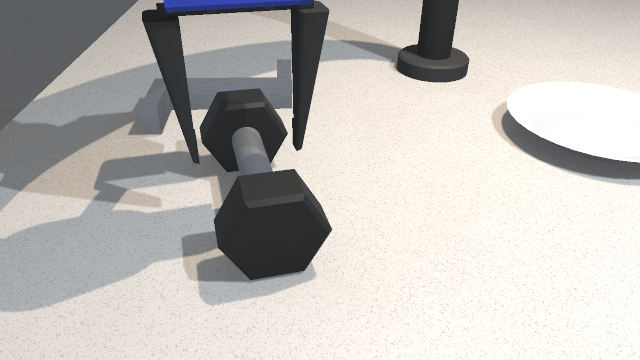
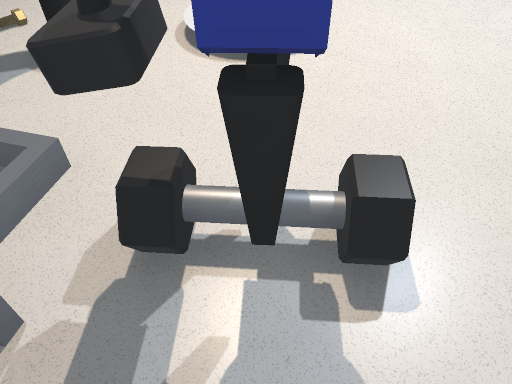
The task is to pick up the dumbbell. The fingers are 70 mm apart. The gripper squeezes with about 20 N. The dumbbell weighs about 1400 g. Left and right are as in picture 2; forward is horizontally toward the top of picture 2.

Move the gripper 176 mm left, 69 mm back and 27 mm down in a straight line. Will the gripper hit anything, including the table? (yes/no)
yes
